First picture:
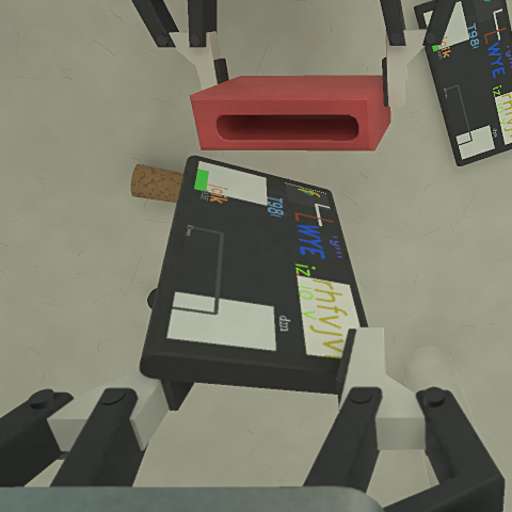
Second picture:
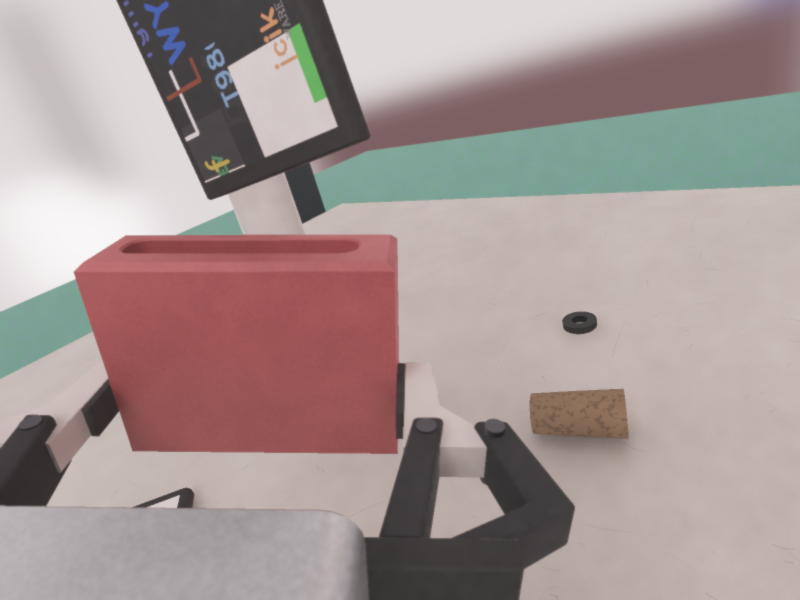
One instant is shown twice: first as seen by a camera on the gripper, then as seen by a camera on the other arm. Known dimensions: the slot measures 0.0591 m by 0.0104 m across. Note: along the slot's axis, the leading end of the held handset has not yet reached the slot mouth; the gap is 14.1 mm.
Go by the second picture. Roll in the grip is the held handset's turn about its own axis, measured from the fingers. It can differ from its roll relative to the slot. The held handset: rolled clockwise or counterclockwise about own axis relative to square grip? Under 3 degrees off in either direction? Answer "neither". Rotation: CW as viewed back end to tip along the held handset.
Clockwise
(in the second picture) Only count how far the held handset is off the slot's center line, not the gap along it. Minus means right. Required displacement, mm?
13 mm
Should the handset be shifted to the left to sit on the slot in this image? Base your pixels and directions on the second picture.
Yes
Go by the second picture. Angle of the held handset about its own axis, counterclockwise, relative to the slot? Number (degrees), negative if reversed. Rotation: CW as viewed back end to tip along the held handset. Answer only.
-24
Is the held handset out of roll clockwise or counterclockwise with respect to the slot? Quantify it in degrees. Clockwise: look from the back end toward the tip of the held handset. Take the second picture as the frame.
Clockwise, 24 degrees
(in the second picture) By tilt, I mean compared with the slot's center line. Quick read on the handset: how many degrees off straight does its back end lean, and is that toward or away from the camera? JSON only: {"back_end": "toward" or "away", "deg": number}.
{"back_end": "away", "deg": 14}
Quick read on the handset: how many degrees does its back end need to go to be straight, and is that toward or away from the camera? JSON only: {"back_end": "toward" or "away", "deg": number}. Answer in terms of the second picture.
{"back_end": "toward", "deg": 14}
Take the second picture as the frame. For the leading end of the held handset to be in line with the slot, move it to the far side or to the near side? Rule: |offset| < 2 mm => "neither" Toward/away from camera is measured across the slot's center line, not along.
Near side
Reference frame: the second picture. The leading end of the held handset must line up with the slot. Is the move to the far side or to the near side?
Near side
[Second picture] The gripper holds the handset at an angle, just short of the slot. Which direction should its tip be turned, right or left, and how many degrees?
Left, 16 degrees
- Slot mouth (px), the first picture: (286, 128)
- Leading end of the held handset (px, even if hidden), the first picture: (262, 181)
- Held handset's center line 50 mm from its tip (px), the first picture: (266, 249)
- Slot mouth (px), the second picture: (241, 245)
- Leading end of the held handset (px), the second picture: (282, 172)
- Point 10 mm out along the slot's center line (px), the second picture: (234, 206)
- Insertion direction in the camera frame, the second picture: [0.01, 0.90, 0.44]
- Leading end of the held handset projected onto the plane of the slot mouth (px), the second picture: (288, 222)
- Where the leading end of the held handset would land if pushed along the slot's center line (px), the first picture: (274, 171)
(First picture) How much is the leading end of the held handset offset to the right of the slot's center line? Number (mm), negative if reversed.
-8
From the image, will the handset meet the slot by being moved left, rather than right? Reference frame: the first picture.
No
